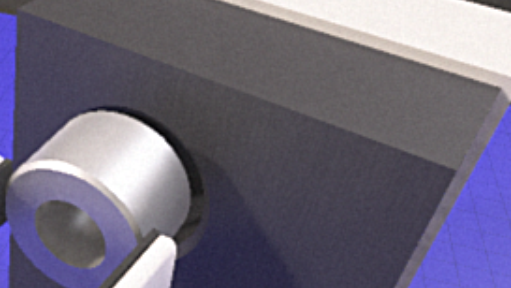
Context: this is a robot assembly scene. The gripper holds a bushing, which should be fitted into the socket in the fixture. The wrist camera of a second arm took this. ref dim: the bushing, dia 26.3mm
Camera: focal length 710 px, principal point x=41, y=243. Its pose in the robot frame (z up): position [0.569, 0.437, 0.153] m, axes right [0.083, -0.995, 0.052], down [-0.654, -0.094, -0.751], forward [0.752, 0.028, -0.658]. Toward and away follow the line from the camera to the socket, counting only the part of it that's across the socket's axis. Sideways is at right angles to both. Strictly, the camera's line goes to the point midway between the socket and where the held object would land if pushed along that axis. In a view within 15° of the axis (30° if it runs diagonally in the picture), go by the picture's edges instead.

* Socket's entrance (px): x=129, y=187
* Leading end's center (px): x=119, y=180
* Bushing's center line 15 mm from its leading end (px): x=74, y=229
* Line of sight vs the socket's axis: 43°
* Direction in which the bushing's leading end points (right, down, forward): [0.54, -0.58, 0.61]
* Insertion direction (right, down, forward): [0.60, -0.50, 0.62]
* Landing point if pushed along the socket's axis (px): x=145, y=158
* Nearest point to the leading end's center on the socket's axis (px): x=103, y=209
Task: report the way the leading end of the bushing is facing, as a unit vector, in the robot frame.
[0.88, -0.47, 0.07]
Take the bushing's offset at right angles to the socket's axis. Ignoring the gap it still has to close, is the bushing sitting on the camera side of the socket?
Yes
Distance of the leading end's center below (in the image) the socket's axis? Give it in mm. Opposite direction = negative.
-2.2
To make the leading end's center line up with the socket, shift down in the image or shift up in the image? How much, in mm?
Down, 2.2 mm
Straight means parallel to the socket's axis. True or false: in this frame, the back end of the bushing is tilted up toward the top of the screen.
False
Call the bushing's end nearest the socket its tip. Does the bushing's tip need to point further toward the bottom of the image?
Yes
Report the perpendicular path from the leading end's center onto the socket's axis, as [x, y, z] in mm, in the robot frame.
[1.2, 1.9, -7.8]
